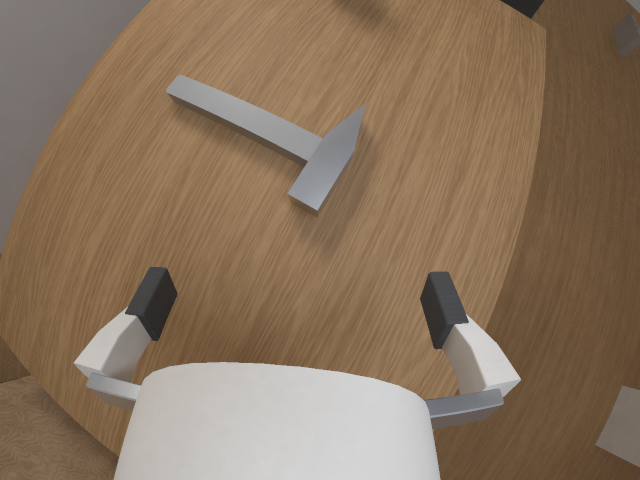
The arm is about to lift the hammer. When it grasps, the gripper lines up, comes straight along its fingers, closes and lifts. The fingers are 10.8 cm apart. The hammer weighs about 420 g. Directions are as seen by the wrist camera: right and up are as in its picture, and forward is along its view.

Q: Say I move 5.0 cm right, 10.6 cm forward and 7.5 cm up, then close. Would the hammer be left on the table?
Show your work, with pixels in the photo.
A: Open fingertips: [301, 165] and [436, 170]
Their height above the table: 1.7 cm
Way in: a finger hits the hammer at [292, 185].
Answer: Yes

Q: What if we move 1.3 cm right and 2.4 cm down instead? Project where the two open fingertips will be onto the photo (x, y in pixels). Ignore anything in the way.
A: [201, 336] and [446, 338]

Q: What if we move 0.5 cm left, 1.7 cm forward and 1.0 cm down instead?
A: [180, 296] and [401, 301]
